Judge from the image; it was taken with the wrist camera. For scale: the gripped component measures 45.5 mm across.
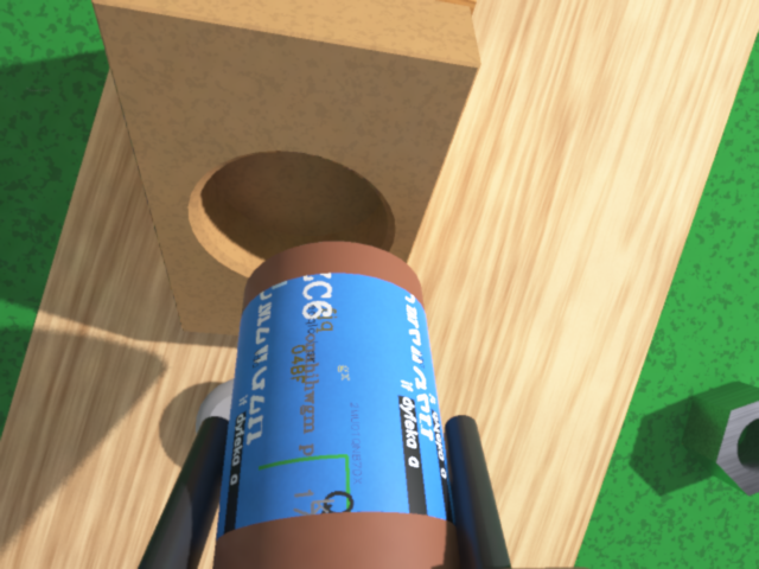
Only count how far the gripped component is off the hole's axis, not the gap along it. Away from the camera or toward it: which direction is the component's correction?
Toward the camera.
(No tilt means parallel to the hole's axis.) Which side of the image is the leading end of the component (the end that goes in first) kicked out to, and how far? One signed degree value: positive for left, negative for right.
3.3°
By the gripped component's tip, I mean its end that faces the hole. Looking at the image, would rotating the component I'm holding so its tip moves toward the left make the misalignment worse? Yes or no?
Yes
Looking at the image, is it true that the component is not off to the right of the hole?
No
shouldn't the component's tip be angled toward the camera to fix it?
yes
